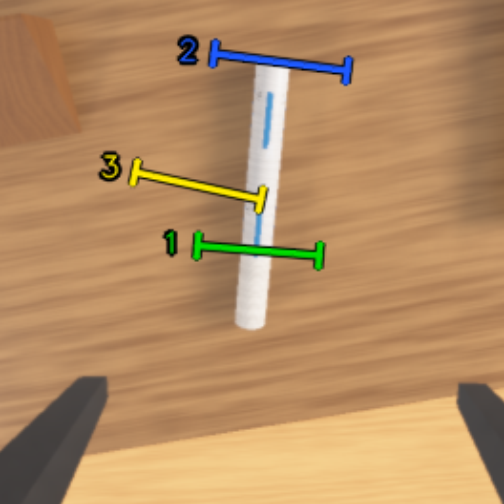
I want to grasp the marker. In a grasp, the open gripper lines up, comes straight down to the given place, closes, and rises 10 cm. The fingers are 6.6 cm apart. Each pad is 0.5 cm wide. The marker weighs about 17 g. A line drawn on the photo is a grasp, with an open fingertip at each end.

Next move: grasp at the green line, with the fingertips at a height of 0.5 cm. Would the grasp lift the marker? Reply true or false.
true
